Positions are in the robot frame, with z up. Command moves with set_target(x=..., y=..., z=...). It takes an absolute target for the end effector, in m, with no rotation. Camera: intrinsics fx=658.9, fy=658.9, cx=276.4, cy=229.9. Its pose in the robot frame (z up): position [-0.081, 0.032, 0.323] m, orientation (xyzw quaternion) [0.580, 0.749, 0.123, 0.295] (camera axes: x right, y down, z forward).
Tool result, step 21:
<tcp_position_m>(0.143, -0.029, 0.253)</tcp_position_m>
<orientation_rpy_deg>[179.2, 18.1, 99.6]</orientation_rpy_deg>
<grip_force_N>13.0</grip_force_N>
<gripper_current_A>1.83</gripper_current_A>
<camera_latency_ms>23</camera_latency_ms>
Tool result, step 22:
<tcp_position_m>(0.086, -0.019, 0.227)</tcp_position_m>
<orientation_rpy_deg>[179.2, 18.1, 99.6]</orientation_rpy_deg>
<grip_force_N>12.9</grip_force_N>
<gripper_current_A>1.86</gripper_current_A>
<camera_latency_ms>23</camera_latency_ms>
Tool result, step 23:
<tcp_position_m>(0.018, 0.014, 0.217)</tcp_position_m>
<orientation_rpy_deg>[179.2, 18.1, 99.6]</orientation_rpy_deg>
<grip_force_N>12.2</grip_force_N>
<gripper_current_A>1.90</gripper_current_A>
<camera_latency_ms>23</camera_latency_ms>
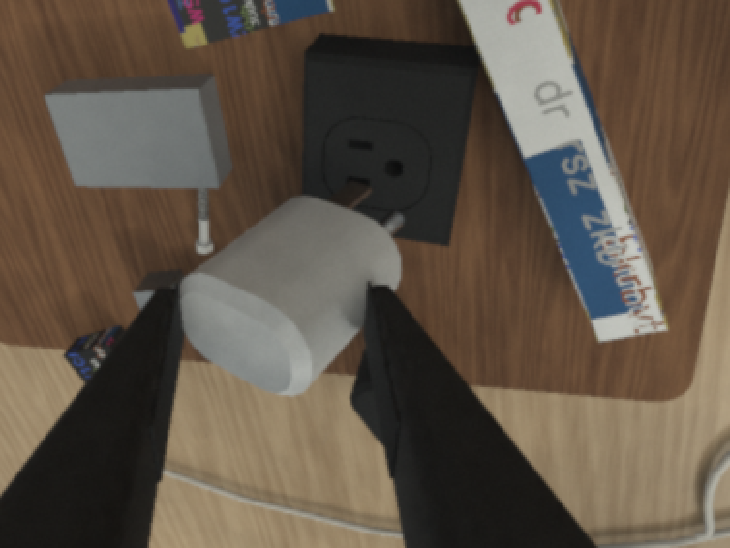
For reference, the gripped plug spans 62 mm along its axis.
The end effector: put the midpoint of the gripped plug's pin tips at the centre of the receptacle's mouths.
set_target(x=0.021, y=0.009, z=0.188)
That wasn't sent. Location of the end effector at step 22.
(0.086, -0.019, 0.227)
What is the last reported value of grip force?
12.2 N
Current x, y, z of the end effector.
(0.018, 0.014, 0.217)
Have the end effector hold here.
set_target(x=0.018, y=0.014, z=0.217)
